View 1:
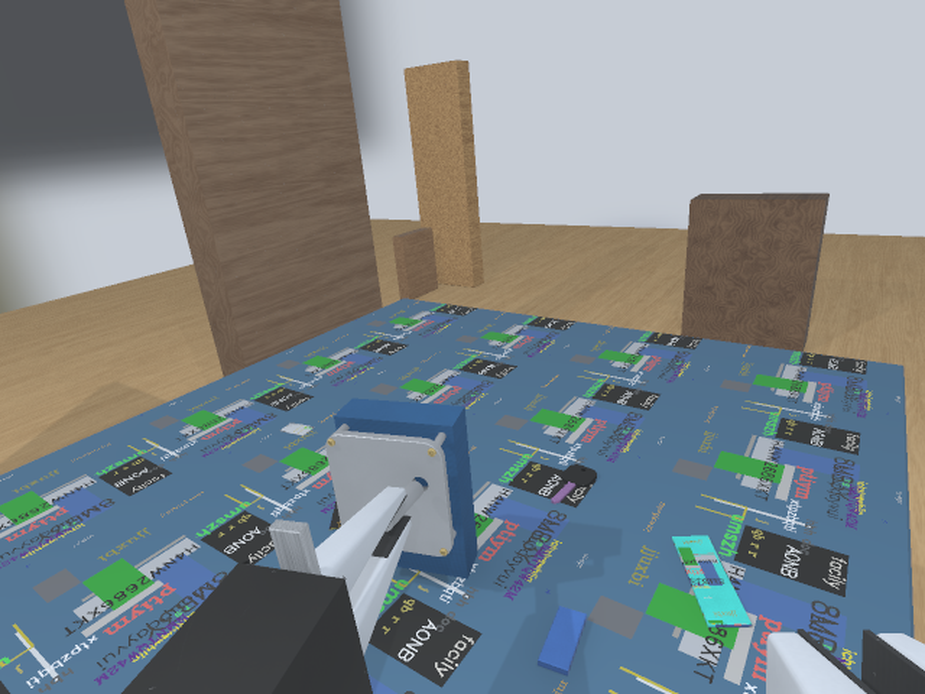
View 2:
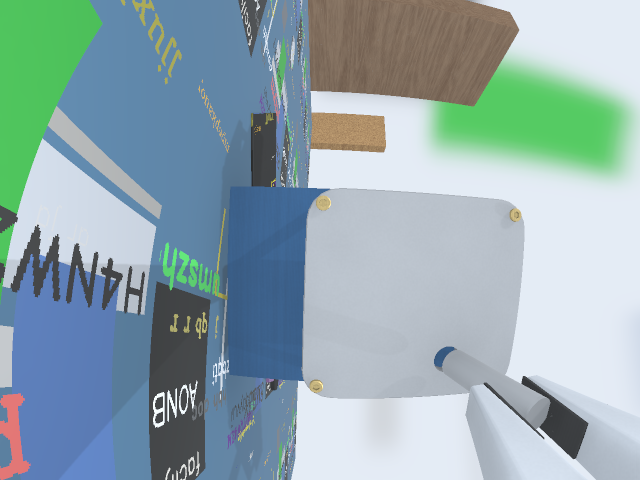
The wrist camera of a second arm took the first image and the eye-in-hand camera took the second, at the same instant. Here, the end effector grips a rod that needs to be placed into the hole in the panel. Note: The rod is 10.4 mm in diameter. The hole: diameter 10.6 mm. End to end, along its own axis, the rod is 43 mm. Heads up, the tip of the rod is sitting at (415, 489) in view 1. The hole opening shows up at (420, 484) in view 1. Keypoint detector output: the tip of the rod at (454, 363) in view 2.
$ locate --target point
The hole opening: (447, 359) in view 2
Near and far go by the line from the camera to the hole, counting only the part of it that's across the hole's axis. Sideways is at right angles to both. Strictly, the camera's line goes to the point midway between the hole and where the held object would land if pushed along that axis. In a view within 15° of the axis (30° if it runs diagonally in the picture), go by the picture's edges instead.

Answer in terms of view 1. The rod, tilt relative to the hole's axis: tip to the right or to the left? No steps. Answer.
right
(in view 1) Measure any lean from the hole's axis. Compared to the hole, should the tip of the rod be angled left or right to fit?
Left.
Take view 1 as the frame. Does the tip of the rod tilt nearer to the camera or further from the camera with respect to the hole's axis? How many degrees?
further, 11 deg
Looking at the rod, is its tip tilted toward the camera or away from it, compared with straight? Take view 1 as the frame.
away
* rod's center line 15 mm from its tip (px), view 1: (405, 499)
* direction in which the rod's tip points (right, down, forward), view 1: [0.30, -0.16, 0.94]
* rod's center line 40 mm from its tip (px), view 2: (531, 411)
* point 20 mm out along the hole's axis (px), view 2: (467, 381)
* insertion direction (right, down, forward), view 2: [0.00, -0.03, 1.00]
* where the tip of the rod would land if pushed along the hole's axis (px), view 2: (448, 357)
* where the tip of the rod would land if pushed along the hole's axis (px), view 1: (418, 483)
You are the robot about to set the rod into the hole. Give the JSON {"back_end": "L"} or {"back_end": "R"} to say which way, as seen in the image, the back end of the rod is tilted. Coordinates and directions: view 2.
{"back_end": "R"}
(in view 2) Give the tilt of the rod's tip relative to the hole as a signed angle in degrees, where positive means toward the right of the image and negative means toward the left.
-9°
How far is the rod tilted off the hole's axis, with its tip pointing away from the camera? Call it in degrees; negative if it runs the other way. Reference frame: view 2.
-9
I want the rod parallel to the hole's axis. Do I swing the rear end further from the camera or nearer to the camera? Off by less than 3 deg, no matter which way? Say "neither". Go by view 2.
nearer
